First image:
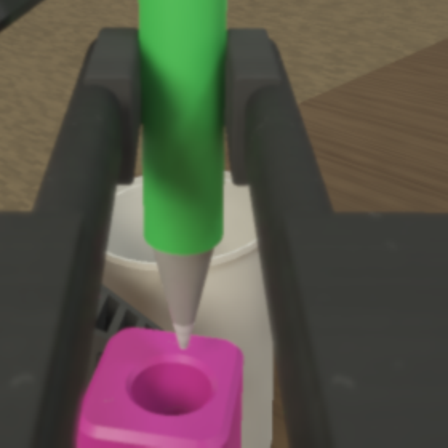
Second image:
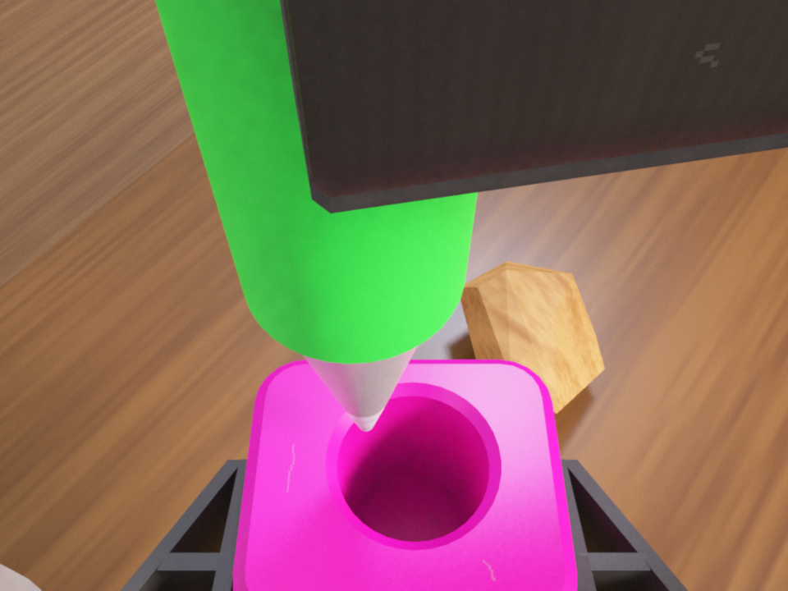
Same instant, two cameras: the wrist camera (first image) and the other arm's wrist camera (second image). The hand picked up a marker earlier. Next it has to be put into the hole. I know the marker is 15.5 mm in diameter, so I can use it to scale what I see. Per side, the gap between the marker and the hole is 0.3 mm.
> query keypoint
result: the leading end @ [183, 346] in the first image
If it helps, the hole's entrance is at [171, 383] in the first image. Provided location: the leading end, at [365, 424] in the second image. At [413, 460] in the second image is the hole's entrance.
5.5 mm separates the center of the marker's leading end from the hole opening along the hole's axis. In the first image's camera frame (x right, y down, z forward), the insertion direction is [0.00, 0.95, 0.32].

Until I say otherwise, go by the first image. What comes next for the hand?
Shift the marker 2 mm left and 4 mm toward the camera. Then slide it straight in.
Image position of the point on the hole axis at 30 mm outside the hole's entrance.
[171, 251]
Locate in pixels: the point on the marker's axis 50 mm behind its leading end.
[183, 116]
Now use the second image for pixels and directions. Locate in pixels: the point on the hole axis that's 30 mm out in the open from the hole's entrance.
[423, 293]
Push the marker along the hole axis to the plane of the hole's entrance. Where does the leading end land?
[367, 446]
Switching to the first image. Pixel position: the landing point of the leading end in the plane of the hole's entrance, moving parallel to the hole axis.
[183, 369]
